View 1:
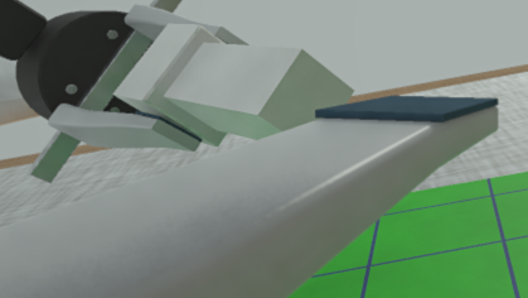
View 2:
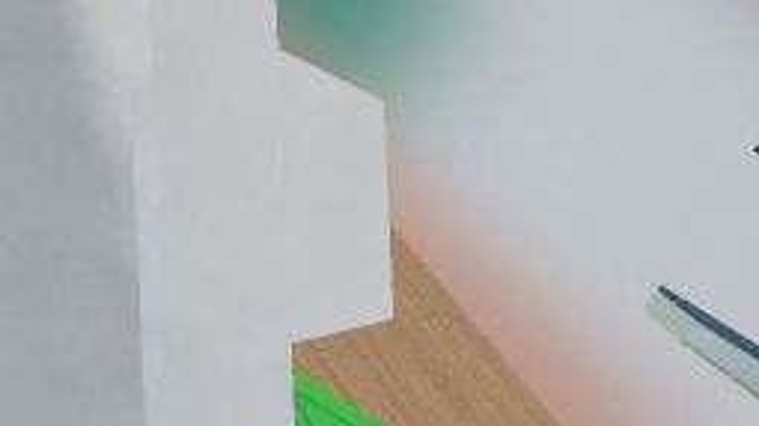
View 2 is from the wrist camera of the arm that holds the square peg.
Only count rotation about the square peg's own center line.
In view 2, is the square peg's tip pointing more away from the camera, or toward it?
away
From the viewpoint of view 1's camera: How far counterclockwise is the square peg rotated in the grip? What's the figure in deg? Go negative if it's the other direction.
-3
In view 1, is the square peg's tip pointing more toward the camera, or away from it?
toward
